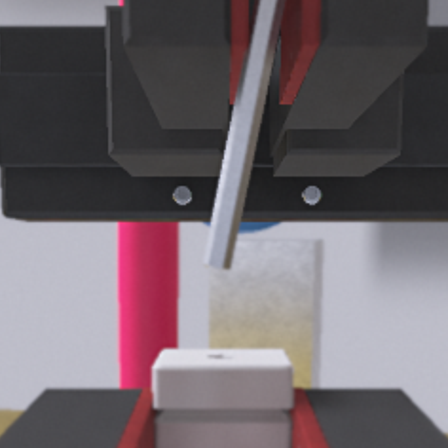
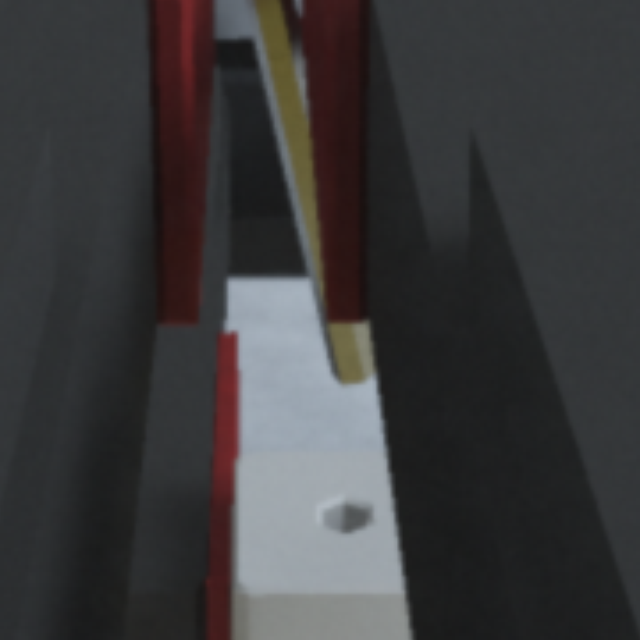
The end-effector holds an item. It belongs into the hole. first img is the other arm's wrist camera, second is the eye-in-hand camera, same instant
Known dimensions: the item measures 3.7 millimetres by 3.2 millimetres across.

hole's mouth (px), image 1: (223, 356)
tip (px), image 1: (216, 268)
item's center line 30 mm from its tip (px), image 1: (265, 25)
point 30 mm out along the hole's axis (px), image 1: (223, 120)
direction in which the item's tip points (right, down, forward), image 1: [-0.20, 0.96, 0.21]
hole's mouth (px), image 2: (345, 513)
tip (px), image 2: (355, 375)
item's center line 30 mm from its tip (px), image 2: (274, 16)
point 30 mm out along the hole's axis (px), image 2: (344, 159)
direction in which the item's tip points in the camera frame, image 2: [0.21, 0.95, 0.23]
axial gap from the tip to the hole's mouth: 12 mm
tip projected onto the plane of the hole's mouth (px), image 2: (355, 506)
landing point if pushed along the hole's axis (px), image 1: (216, 357)
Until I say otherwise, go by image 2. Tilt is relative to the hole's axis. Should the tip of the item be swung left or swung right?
It should be swung left.
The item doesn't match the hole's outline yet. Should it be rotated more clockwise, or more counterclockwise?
It should be rotated more clockwise.
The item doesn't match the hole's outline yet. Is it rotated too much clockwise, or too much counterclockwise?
It's rotated too much counterclockwise.
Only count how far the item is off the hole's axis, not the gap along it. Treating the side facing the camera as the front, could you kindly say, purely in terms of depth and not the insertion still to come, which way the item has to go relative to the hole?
Toward the front
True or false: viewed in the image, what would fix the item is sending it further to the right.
False
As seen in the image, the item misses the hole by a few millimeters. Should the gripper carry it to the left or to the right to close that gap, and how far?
To the left, 1 mm
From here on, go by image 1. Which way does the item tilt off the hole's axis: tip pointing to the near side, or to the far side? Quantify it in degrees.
0°
